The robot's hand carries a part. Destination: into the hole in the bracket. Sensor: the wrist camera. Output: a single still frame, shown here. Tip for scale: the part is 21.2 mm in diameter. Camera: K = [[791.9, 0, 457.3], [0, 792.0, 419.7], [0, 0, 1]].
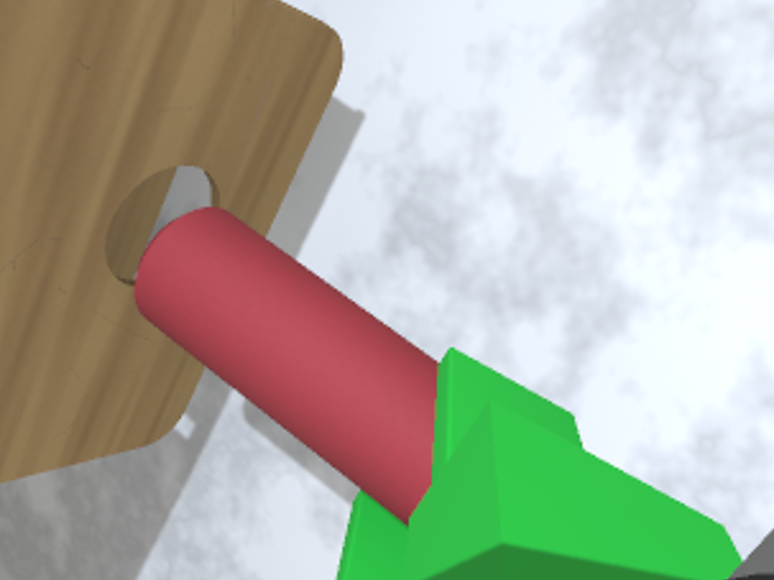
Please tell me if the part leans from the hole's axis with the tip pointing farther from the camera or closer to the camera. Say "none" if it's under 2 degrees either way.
none

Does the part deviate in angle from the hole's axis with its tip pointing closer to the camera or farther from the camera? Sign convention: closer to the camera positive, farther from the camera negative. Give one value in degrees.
0.3

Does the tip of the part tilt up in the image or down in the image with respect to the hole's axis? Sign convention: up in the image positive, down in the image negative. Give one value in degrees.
-1.9

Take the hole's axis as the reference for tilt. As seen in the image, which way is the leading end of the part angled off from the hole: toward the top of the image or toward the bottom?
bottom

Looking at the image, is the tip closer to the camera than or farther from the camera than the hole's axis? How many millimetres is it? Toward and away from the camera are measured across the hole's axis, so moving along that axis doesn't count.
2.8 mm farther

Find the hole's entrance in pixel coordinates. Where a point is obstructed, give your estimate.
(165, 228)

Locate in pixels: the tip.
(181, 260)

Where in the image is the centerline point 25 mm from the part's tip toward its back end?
(298, 348)

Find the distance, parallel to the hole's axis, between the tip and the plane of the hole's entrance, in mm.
3.8 mm

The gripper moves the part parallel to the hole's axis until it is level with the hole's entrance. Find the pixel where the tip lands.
(165, 247)
